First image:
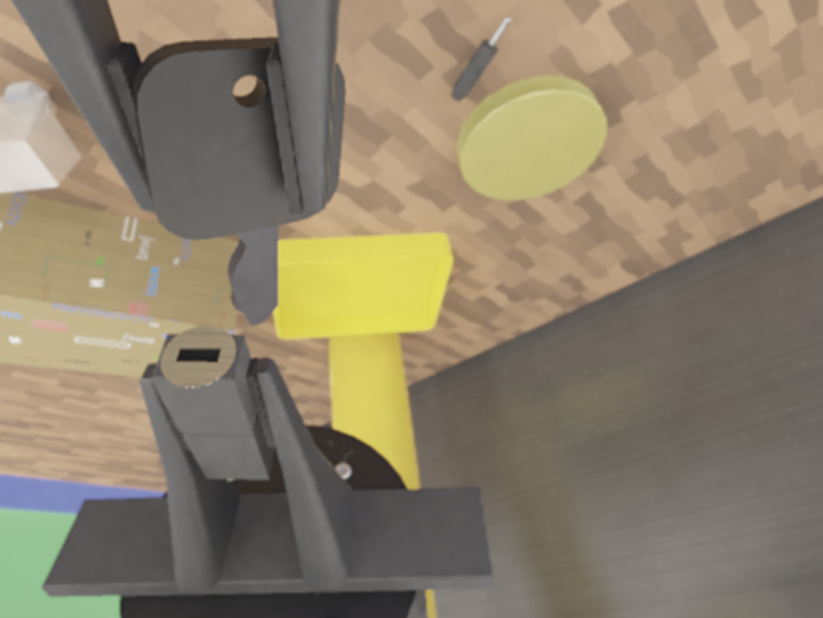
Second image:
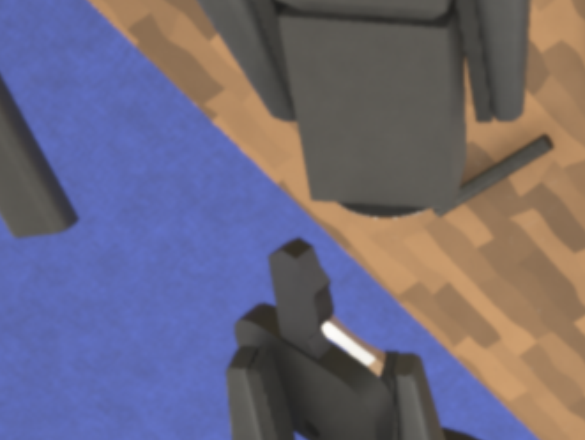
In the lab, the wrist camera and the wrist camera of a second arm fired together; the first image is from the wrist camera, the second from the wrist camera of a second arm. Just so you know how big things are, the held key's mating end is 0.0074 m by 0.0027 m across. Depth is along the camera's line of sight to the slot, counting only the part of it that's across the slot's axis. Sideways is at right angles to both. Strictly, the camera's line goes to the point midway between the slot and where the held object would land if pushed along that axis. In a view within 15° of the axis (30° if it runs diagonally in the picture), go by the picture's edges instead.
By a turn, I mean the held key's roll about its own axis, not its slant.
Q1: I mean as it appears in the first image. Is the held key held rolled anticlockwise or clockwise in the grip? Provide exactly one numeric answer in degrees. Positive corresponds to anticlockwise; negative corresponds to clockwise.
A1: 29

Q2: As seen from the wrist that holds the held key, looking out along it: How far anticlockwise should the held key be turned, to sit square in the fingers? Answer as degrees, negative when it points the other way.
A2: -29

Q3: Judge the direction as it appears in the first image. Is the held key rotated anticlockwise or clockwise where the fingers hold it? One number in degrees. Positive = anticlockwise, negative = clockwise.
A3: 29
